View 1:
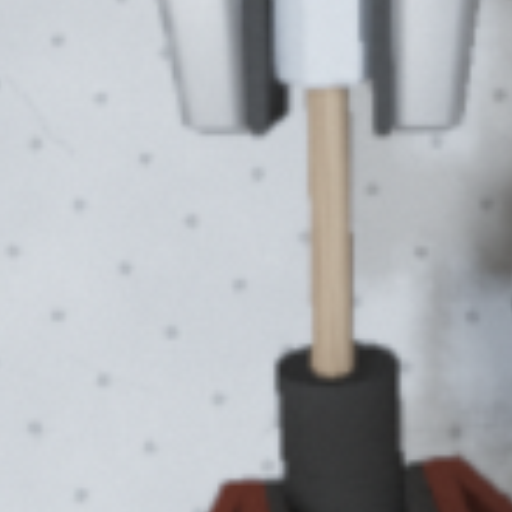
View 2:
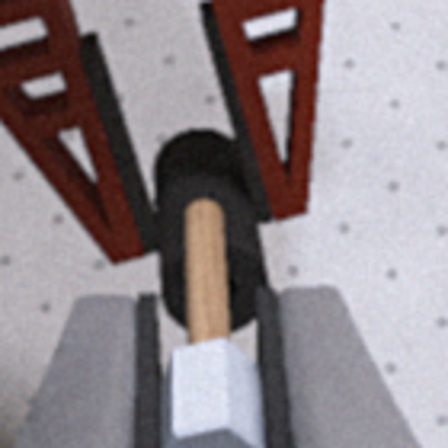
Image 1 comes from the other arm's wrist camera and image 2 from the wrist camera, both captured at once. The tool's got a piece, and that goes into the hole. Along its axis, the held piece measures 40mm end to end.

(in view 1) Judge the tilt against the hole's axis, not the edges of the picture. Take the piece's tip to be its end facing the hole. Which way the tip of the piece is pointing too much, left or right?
It points too much to the left.

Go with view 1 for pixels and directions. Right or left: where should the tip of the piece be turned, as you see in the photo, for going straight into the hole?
right

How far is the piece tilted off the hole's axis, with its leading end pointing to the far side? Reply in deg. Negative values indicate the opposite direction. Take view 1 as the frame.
-1

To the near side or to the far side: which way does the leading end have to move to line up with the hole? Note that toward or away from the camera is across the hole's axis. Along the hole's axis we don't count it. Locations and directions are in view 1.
far side

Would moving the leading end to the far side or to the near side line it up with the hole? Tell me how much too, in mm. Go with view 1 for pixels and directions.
far side, 13.7 mm
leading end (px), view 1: [333, 370]
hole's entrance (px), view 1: [336, 362]
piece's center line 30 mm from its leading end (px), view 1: [326, 61]
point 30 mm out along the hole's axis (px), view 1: [317, 80]
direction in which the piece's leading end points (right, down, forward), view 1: [0.05, 0.99, 0.16]
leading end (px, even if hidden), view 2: [203, 213]
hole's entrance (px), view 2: [215, 291]
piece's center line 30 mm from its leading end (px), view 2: [210, 386]
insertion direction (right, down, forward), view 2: [-0.07, -0.49, 0.87]
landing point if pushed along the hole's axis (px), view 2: [200, 193]
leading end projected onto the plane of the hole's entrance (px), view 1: [335, 413]
